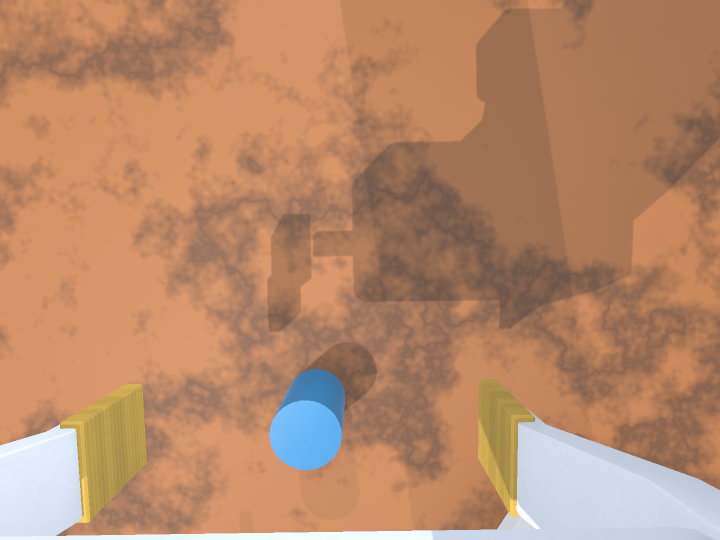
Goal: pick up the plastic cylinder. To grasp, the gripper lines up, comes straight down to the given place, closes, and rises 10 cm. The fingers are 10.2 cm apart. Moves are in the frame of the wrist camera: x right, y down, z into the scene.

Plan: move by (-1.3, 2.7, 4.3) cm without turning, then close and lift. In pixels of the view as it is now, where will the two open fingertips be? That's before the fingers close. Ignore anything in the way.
(176, 442) and (412, 438)

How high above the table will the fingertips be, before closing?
2.3 cm

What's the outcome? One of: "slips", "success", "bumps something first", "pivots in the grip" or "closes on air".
success

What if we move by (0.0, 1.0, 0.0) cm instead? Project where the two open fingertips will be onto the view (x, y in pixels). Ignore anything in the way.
(145, 455) and (478, 450)

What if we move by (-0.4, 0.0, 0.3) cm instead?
(138, 418) and (462, 414)
